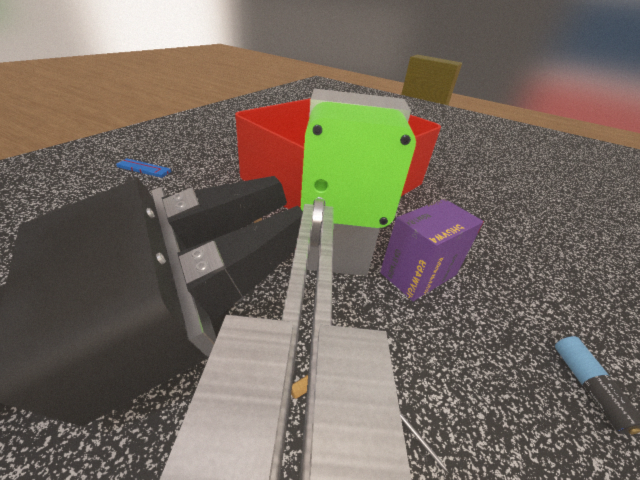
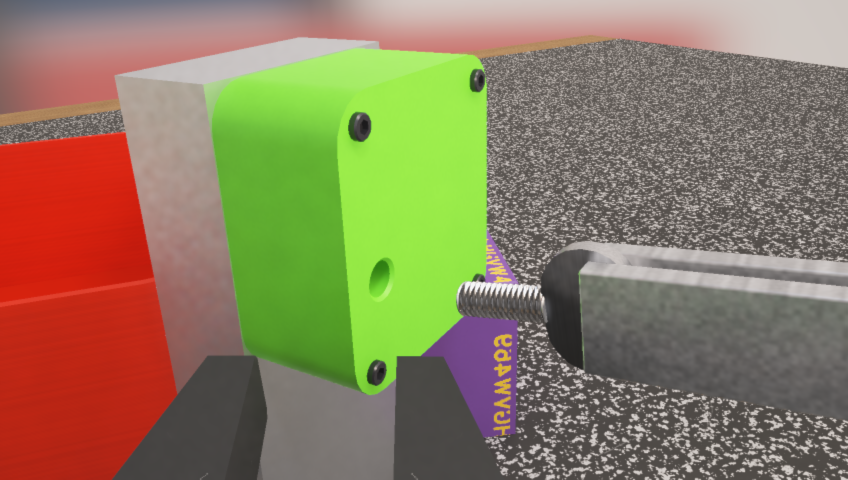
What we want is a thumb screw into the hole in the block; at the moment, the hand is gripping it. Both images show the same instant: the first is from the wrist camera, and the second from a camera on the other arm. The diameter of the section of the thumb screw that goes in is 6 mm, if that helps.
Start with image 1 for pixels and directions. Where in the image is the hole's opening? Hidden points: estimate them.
(321, 186)
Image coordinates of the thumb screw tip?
(319, 202)
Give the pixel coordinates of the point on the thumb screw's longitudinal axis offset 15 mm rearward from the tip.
(318, 215)
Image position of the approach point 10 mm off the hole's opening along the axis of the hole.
(319, 196)
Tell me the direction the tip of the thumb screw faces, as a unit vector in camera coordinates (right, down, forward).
[0.04, -0.48, 0.88]
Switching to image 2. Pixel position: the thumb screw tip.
(463, 298)
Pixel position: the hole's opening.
(382, 279)
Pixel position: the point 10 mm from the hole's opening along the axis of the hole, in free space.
(430, 291)
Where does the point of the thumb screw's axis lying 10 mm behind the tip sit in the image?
(518, 302)
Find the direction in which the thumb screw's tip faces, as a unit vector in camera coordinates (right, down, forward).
[-0.84, -0.02, 0.54]
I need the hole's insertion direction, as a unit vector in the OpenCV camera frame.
[-0.86, -0.18, 0.48]
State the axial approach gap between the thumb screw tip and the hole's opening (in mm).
16
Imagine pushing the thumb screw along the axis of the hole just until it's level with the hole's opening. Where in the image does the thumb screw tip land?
(382, 278)
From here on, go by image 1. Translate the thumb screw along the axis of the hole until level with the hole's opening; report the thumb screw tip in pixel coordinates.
(321, 186)
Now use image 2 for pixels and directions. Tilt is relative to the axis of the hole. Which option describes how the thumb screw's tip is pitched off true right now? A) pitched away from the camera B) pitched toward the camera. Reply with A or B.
A
